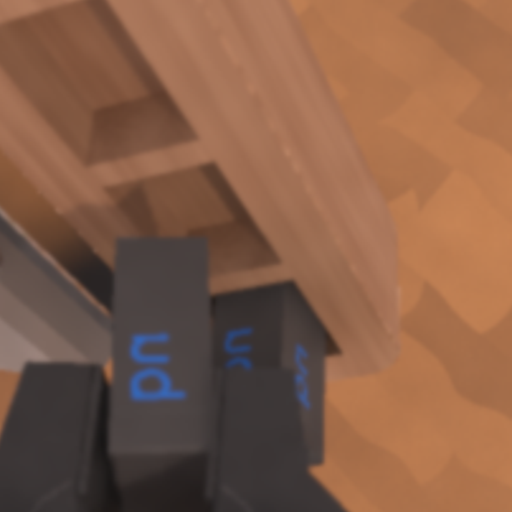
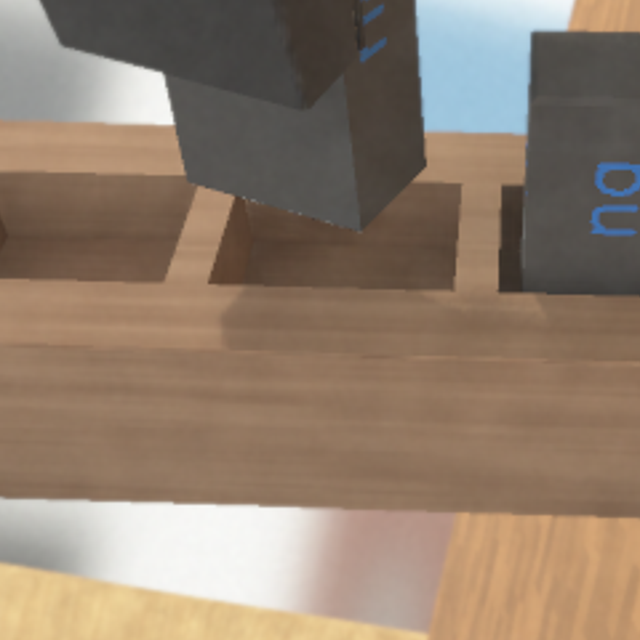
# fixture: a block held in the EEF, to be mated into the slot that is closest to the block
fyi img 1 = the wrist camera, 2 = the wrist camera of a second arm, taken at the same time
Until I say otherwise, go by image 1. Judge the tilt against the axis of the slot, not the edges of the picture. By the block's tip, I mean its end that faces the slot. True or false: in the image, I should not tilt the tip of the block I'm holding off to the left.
True
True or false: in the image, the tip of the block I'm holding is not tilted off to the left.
False
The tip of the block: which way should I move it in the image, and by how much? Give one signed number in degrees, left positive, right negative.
-5°
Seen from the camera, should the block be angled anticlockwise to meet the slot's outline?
Yes
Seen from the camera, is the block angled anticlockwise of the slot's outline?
No
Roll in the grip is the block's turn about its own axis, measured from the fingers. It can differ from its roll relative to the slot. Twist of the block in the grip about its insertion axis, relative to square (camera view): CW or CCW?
CW
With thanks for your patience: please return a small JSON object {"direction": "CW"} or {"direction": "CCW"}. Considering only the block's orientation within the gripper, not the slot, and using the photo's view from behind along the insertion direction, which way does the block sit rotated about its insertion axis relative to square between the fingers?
{"direction": "CW"}
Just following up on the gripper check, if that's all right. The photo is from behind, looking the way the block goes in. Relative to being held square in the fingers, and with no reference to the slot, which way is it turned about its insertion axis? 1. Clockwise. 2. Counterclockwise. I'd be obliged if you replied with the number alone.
1
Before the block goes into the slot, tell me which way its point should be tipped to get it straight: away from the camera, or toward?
Toward
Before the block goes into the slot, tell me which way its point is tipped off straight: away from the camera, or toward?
Away
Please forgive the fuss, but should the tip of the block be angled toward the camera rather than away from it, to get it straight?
Yes
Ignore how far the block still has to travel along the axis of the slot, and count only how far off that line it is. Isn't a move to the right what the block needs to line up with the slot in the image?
Yes
